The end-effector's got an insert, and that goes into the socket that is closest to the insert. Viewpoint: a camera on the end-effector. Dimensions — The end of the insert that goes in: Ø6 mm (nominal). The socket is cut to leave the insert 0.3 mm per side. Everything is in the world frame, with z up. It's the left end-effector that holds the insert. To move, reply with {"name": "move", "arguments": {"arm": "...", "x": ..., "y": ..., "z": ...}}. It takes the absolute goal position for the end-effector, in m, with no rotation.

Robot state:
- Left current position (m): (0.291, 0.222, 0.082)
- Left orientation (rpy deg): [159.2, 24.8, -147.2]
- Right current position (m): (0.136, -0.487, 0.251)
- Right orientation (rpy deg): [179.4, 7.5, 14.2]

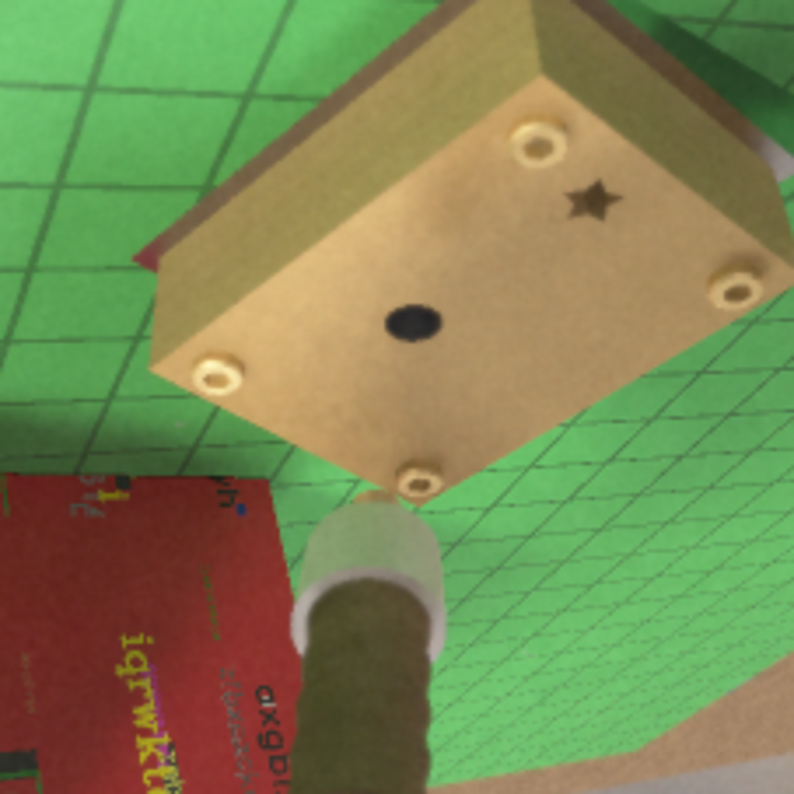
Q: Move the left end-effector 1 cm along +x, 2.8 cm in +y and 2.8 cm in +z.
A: {"name": "move", "arguments": {"arm": "left", "x": 0.301, "y": 0.250, "z": 0.110}}
